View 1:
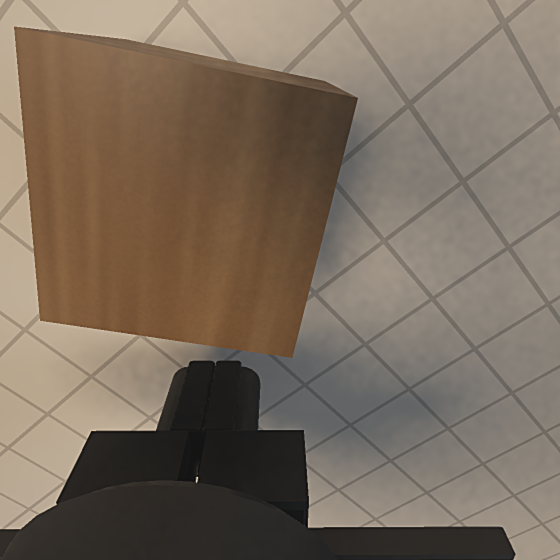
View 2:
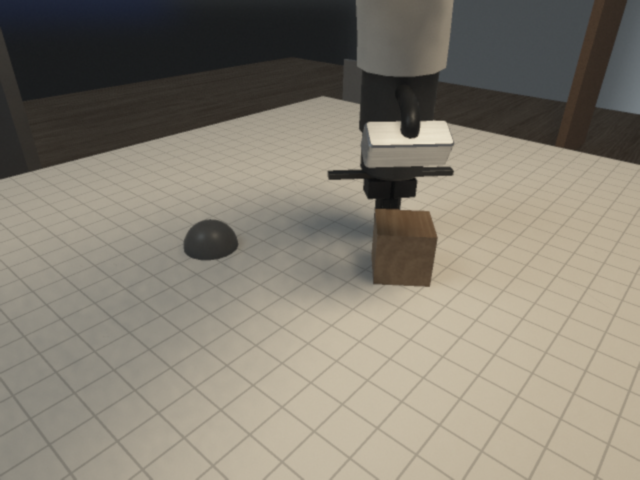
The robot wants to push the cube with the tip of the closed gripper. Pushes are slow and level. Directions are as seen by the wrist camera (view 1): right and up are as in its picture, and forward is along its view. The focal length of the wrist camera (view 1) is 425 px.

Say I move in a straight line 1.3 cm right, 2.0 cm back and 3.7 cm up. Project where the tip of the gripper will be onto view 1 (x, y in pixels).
(256, 251)

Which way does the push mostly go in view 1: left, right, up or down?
up

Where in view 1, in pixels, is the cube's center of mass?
(201, 184)

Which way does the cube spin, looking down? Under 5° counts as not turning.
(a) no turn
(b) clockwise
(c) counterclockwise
c

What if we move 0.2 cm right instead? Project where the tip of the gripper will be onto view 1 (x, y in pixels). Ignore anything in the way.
(223, 381)

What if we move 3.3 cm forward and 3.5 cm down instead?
(230, 454)
